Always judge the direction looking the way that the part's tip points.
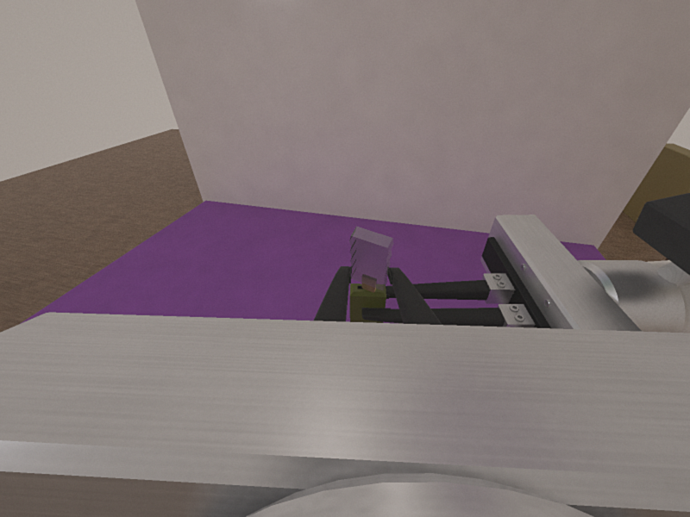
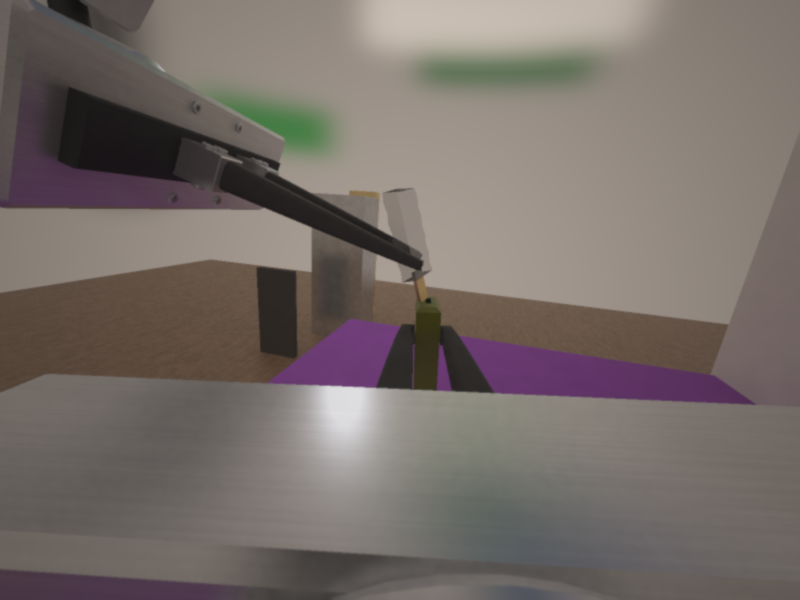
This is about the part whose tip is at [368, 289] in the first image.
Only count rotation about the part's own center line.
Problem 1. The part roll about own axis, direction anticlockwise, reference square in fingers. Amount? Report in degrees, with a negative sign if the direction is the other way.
-23
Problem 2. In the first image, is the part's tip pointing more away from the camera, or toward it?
away
